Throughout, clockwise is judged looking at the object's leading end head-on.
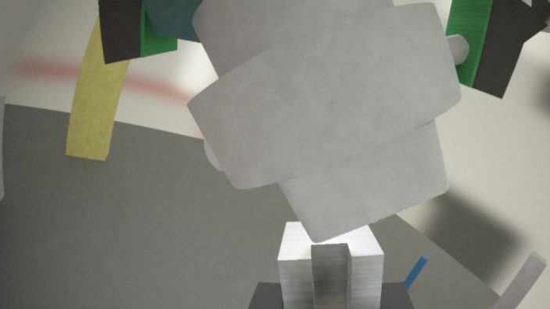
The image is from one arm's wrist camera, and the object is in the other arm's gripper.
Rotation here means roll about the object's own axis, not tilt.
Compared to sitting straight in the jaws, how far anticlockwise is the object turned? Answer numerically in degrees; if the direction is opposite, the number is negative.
2

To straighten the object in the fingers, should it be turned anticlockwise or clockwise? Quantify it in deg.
2 degrees clockwise
